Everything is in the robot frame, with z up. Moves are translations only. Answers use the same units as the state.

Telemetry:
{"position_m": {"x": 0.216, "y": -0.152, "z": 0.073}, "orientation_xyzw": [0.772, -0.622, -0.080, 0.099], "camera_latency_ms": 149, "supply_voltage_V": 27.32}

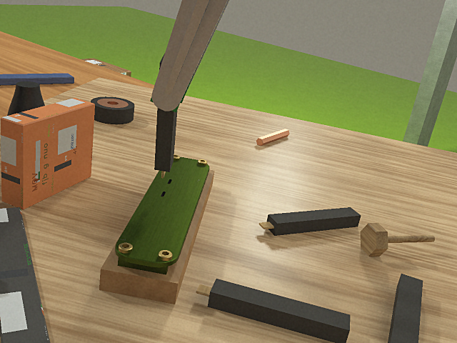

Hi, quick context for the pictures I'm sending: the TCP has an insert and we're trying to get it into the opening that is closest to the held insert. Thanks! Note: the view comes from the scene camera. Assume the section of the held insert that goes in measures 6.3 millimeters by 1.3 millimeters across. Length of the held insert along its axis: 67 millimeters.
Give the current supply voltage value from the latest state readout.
27.32 V
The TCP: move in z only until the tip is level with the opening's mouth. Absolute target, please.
{"x": 0.216, "y": -0.152, "z": 0.062}
